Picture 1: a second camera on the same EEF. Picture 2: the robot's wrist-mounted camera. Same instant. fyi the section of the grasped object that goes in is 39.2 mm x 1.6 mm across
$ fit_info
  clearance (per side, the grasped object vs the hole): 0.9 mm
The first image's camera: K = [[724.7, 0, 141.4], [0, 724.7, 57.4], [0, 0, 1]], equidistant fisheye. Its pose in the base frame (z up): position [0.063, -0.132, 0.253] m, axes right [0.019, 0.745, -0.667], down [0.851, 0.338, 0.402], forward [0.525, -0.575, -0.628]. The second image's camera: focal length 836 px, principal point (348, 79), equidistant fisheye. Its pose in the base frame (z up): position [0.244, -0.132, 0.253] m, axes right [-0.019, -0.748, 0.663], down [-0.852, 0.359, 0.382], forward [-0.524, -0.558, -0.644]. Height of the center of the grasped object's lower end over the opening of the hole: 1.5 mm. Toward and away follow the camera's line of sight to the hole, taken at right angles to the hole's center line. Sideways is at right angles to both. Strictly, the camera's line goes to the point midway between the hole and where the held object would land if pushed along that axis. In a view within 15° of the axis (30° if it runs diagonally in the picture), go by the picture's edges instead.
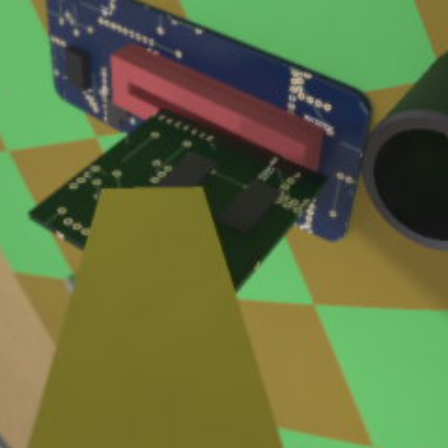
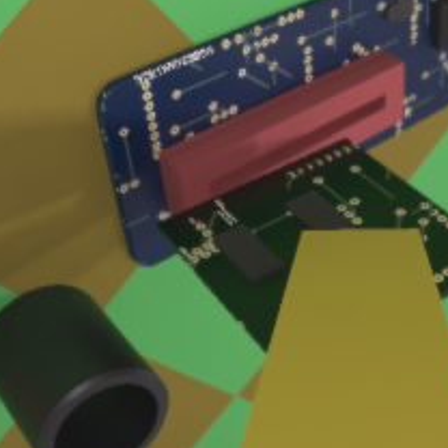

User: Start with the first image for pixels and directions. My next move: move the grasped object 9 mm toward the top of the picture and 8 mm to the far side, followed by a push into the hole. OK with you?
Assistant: Not yet. Swing the grasped object's tail end 3° toward the top of the picture and 2° to the far side, pivoting on its leading end. Then make that move, and guide it straight in.
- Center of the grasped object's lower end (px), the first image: (241, 142)
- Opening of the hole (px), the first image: (199, 122)
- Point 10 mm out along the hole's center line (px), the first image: (168, 145)
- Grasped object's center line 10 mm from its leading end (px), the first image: (214, 169)
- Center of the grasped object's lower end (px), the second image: (255, 181)
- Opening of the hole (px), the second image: (303, 142)
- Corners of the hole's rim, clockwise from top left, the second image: (208, 182), (385, 93), (385, 108), (211, 198)
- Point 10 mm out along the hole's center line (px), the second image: (339, 167)
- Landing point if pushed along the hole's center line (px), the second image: (250, 177)
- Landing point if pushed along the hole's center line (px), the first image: (246, 139)
